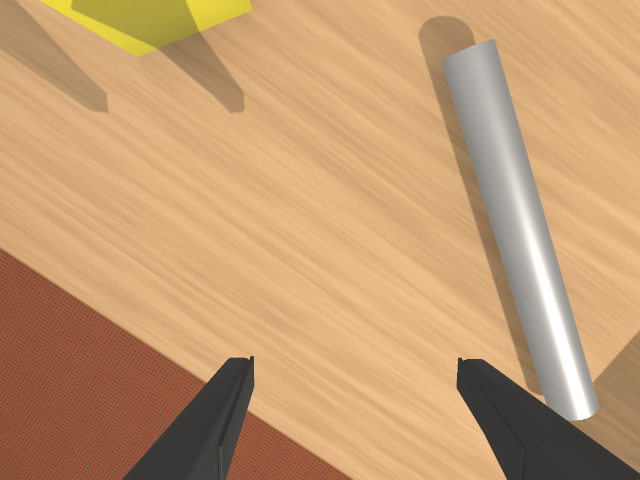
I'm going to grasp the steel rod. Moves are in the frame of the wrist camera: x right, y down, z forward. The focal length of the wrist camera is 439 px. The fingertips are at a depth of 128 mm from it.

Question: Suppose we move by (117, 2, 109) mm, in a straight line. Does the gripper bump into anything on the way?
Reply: No
